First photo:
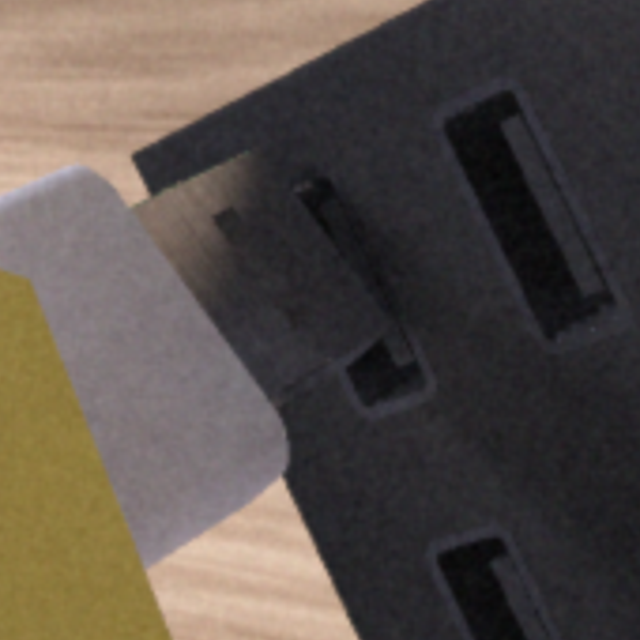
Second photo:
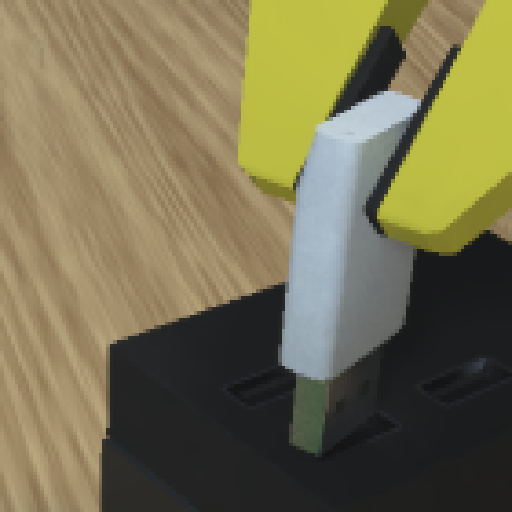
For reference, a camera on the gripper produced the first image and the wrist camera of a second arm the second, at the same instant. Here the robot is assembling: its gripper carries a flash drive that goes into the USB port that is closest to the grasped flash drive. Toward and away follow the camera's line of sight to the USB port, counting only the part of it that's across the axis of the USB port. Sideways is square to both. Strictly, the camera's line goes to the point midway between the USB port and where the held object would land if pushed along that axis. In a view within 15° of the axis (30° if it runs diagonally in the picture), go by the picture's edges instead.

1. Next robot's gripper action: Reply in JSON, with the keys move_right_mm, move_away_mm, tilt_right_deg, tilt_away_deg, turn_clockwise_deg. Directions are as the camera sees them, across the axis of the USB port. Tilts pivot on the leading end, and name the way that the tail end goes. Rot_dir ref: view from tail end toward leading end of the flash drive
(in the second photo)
{"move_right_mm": 1.9, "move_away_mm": 2.1, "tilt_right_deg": 0, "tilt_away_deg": 0, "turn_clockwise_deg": 15}

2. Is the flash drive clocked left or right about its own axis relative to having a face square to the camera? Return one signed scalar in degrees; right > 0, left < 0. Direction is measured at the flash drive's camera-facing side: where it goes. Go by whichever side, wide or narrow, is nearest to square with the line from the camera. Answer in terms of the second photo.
-29
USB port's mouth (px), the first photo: [346, 292]
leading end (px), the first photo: [305, 254]
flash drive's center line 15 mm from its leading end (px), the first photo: [122, 352]
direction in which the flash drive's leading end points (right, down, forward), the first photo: [0.65, -0.23, 0.72]
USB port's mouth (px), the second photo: [346, 433]
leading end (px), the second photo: [331, 430]
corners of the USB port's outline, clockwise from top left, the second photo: [294, 439], [370, 407], [398, 426], [322, 460]
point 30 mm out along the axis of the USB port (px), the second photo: [376, 210]
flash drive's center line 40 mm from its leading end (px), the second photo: [372, 116]
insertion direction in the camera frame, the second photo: [-0.04, 0.80, 0.59]
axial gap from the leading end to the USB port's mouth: 2 mm
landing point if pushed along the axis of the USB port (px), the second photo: [330, 440]
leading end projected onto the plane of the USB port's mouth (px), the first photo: [323, 245]

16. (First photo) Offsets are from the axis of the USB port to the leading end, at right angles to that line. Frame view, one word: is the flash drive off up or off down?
up

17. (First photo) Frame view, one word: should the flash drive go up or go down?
down
